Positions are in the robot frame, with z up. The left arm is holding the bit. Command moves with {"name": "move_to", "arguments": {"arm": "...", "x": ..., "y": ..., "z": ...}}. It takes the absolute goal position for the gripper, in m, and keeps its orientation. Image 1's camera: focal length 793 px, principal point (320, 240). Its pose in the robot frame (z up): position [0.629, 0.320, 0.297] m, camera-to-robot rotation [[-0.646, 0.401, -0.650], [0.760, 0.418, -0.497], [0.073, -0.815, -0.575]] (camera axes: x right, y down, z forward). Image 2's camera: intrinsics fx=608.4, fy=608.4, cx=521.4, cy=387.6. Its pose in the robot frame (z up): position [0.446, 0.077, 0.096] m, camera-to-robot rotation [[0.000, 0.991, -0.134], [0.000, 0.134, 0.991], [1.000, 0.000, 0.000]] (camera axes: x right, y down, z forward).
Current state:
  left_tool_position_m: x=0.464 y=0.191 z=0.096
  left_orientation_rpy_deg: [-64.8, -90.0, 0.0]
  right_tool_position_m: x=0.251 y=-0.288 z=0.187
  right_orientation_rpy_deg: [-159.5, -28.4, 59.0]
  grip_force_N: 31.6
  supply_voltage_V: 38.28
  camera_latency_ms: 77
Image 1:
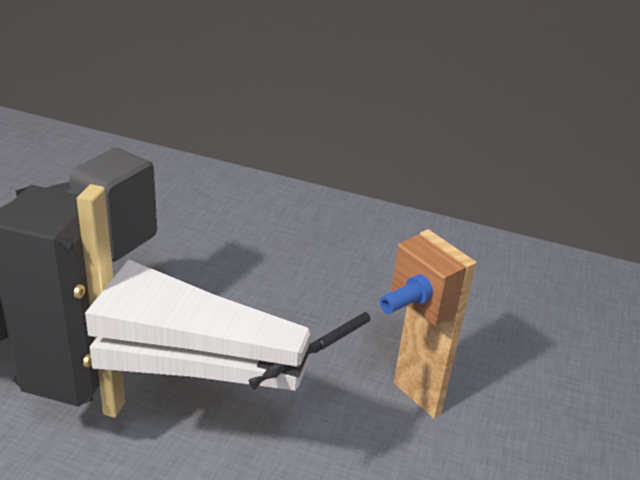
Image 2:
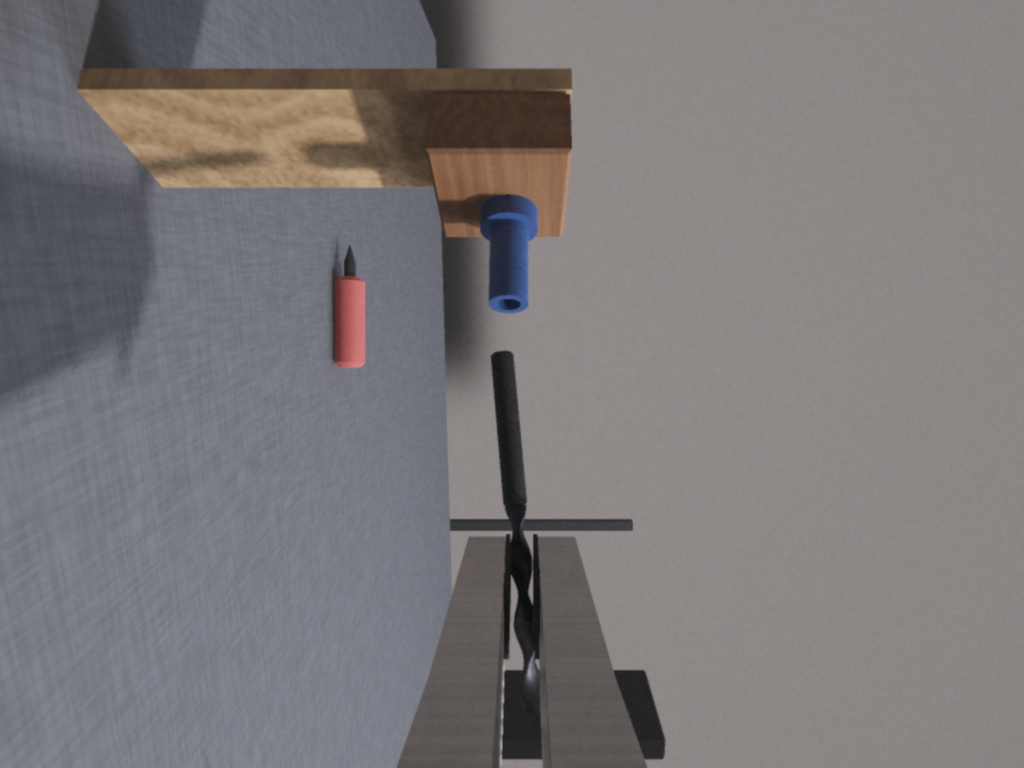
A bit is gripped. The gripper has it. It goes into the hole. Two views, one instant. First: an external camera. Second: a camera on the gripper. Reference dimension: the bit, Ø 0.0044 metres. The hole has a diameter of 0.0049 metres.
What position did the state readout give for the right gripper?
x=0.251 y=-0.288 z=0.187
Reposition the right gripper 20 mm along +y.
{"name": "move_to", "arguments": {"arm": "right", "x": 0.251, "y": -0.268, "z": 0.187}}
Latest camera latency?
77 ms
